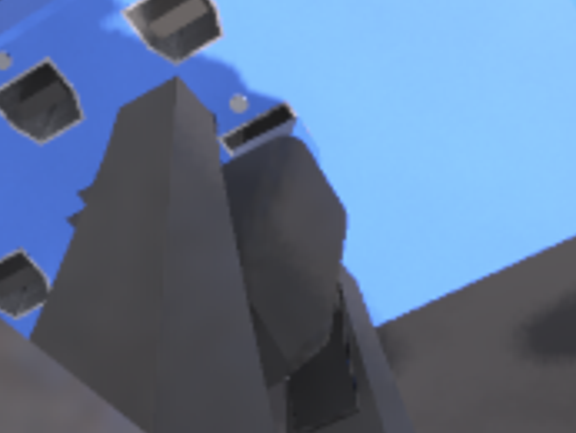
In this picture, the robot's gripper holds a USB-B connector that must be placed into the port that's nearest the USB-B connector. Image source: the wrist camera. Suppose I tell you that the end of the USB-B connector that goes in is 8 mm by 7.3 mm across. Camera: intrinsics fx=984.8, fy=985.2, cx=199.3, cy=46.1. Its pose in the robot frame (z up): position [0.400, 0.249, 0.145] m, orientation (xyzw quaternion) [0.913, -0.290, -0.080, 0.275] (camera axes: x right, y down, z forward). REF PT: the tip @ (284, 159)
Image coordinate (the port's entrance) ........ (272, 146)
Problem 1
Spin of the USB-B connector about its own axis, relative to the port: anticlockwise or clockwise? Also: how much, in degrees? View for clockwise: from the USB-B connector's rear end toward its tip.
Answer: Clockwise, 1°

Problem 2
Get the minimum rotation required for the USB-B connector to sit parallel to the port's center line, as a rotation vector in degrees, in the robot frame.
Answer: [13, 0, 0]

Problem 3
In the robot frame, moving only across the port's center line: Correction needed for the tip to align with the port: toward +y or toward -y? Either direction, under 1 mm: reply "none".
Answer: none

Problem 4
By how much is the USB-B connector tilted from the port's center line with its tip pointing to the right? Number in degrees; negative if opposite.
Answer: 7

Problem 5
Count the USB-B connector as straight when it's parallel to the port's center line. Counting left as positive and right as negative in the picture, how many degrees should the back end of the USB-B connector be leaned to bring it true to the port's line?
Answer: -7°

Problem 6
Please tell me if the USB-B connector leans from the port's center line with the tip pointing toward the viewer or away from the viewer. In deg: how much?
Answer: Away, 11°

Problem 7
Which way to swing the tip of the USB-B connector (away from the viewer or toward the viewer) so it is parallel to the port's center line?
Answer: Toward

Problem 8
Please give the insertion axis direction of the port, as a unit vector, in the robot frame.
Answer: [0.00, -0.16, -0.99]

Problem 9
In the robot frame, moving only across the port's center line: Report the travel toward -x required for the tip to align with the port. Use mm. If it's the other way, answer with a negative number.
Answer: 1.5
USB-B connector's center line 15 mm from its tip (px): (263, 216)
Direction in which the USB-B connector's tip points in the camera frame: [0.21, -0.25, 0.95]
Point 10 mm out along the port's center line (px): (271, 197)
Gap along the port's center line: 3.8 mm
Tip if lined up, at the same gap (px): (271, 165)
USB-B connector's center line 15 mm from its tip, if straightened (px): (284, 245)
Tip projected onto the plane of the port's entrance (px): (284, 141)
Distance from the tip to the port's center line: 1.5 mm
